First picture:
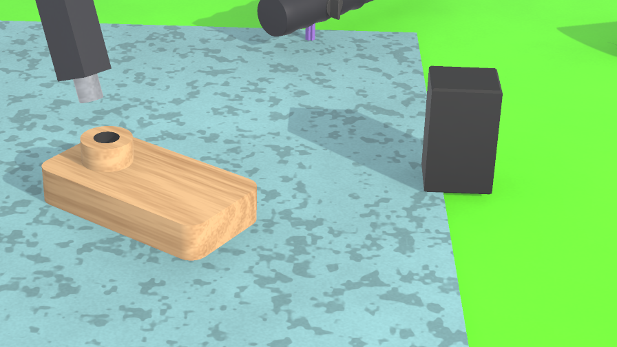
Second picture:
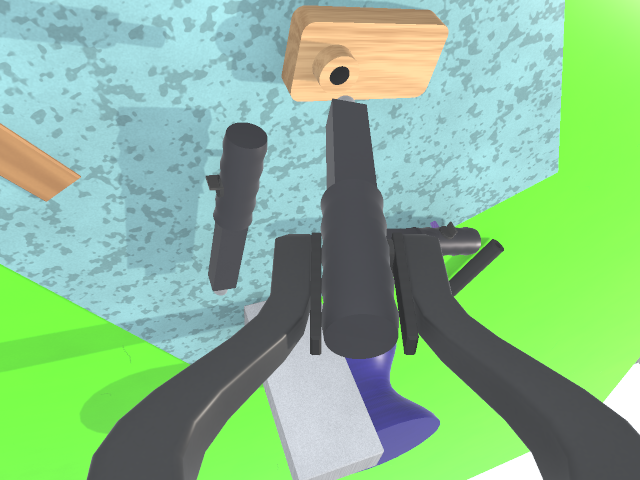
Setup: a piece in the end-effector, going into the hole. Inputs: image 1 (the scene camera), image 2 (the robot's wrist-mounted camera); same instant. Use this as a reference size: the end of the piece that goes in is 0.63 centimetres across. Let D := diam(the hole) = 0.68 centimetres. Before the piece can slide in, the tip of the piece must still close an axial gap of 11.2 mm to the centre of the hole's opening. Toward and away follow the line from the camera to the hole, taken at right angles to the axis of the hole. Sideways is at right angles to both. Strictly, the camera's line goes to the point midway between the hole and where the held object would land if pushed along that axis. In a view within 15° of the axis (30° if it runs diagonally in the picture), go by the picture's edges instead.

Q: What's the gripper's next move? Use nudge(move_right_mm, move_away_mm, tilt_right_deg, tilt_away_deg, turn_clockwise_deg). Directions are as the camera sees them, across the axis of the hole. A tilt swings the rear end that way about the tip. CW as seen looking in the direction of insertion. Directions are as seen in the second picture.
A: nudge(3.2, -0.8, 13, 18, 0)
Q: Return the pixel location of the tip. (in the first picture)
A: [91, 100]
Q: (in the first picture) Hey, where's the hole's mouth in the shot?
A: [106, 137]
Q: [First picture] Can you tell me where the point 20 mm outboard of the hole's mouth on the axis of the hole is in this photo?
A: [102, 66]
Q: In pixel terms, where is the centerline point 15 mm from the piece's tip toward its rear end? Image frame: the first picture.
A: [76, 43]
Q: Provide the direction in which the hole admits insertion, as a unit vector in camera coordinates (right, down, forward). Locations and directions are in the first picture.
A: [-0.03, 0.88, 0.47]
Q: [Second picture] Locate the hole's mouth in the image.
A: [339, 75]
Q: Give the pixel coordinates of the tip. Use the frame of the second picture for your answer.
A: [345, 104]
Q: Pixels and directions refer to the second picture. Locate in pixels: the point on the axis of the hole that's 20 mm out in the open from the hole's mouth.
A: [364, 114]
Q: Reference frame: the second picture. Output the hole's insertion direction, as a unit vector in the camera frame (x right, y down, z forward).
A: [-0.34, -0.75, 0.57]
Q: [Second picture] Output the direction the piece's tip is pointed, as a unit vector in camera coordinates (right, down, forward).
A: [0.00, -0.68, 0.73]
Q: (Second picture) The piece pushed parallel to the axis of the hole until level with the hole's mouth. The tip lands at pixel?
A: [332, 83]
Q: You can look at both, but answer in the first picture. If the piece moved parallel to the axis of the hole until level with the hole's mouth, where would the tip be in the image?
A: [93, 139]
